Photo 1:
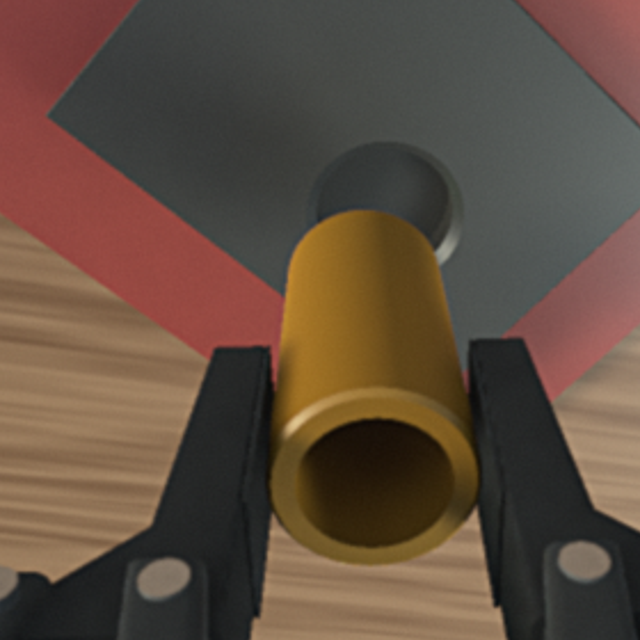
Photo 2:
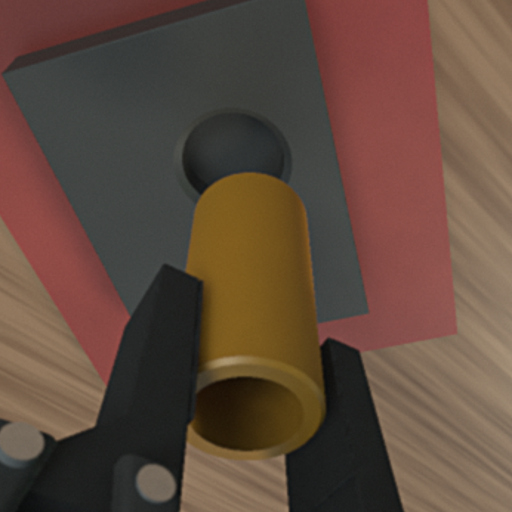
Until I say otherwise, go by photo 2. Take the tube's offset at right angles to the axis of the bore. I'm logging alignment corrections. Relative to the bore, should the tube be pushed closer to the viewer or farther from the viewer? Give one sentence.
It should be pushed closer to the viewer.
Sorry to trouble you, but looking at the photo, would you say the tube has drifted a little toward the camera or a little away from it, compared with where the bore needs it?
away
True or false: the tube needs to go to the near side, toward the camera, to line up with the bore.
True
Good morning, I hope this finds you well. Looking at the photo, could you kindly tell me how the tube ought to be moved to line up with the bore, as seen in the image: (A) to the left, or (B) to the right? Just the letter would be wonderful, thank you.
A
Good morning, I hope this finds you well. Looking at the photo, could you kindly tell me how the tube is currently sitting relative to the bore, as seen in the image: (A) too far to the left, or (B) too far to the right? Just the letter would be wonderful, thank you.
B
